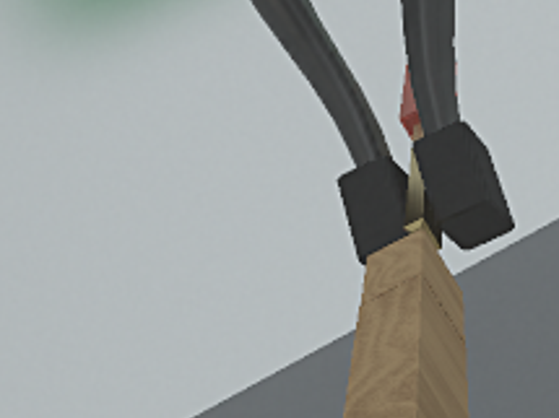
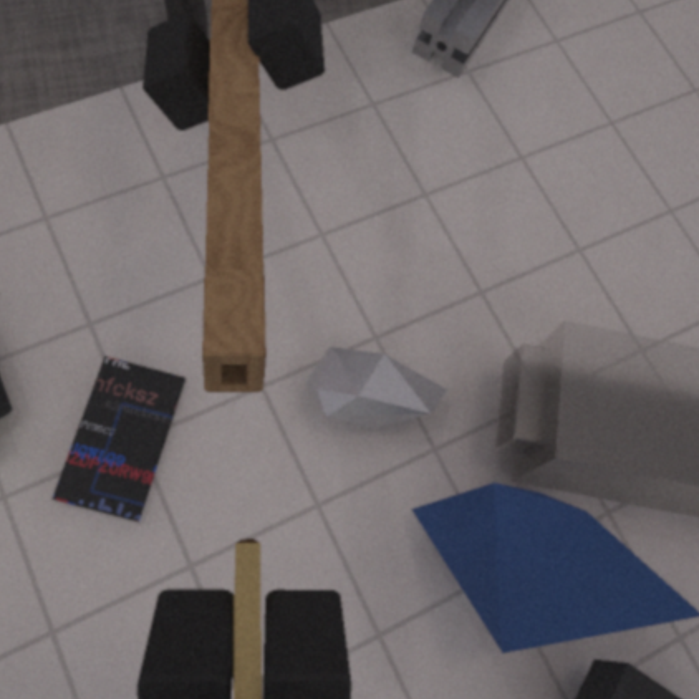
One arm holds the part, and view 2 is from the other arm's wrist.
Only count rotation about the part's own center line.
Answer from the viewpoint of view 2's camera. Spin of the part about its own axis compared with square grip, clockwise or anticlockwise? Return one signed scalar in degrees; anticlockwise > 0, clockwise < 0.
-31

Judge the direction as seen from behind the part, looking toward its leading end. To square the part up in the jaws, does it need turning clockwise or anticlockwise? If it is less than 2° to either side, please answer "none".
clockwise

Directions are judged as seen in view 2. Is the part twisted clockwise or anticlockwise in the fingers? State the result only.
clockwise

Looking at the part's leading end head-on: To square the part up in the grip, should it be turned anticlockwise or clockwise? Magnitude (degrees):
anticlockwise, 31°

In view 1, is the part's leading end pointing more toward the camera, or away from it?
away
